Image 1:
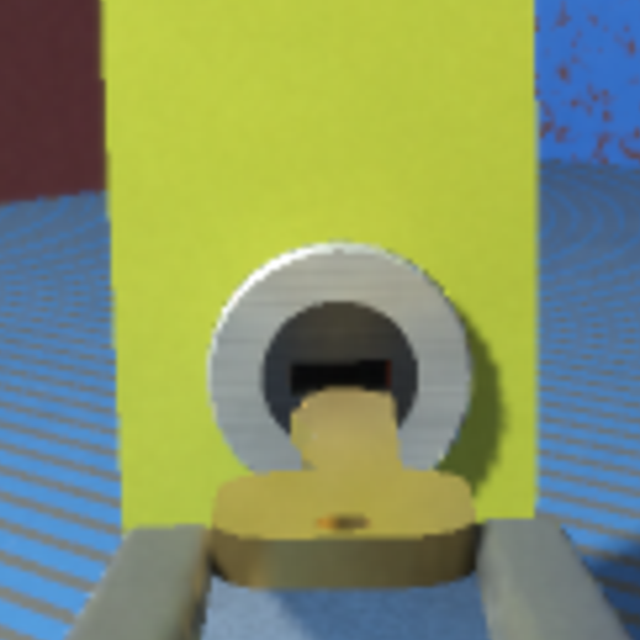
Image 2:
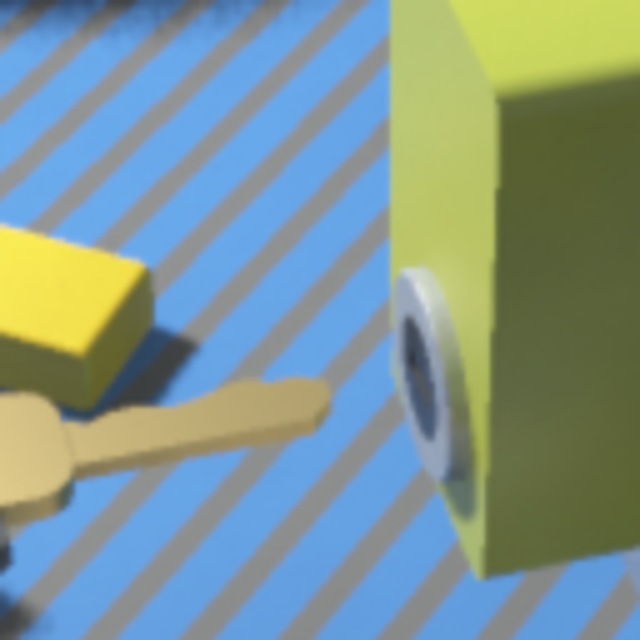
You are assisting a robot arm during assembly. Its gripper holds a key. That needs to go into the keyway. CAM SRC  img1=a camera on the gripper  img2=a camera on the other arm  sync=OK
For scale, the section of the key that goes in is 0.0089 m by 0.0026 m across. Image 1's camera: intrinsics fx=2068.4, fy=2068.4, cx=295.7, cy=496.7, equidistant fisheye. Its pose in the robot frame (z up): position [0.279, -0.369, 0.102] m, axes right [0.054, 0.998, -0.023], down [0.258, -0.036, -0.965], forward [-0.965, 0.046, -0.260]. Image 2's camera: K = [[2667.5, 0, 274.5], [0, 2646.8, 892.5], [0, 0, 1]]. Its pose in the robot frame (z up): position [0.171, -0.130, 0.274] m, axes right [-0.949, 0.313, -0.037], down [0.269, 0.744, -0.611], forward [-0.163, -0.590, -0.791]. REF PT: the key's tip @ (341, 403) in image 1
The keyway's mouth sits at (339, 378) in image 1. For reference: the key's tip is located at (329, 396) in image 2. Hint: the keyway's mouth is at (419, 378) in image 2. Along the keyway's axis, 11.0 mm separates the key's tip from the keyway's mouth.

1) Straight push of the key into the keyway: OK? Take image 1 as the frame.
Yes. It's lined up and straight, so push it straight in.
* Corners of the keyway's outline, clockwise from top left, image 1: (289, 362), (390, 360), (390, 394), (289, 395)
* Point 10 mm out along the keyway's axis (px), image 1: (339, 400)
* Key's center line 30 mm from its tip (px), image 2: (79, 445)
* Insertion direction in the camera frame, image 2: [0.97, -0.21, 0.12]
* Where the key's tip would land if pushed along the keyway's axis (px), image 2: (419, 379)
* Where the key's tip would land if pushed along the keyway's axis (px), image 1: (341, 378)
